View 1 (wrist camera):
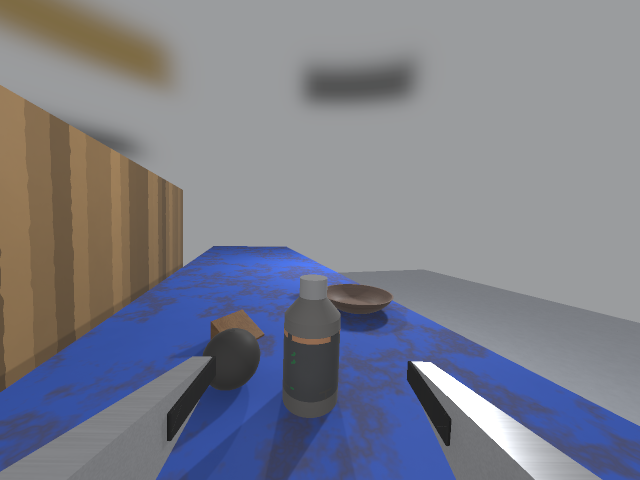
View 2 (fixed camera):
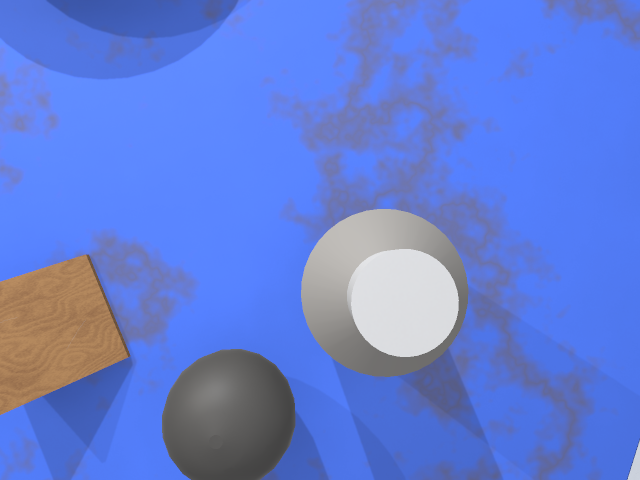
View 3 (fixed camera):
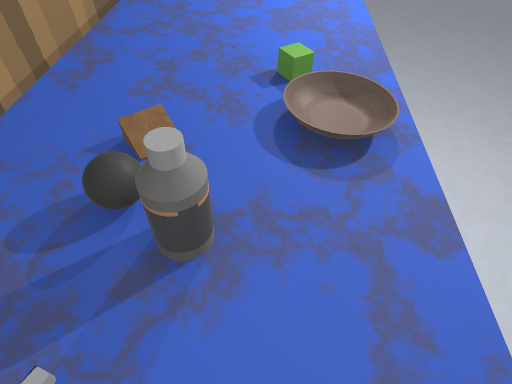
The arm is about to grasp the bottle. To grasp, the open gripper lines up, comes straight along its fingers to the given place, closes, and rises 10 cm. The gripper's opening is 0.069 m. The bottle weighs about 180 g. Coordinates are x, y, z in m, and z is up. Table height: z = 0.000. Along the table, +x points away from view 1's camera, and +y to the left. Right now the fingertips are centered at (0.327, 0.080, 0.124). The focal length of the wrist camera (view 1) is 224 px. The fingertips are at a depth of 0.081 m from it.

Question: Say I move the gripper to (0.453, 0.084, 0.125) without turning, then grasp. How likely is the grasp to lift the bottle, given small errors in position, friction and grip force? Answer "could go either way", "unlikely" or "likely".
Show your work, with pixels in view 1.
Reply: Open fingertips: (275, 280) and (350, 282)
Their height above the table: 0.125 m
Way in: clear.
Between the pads: nothing. They close 0.005 m short of it.
Answer: unlikely

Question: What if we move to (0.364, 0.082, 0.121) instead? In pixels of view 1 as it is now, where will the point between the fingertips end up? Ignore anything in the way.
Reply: (311, 329)

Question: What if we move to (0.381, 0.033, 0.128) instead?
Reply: (393, 307)

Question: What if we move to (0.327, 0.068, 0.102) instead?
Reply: (342, 426)

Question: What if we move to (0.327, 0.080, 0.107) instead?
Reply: (310, 413)

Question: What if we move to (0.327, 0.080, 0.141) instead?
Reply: (313, 321)

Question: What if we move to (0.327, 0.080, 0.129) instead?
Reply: (312, 354)

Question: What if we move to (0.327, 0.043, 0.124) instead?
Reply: (415, 371)

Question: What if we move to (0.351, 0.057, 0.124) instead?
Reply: (362, 336)
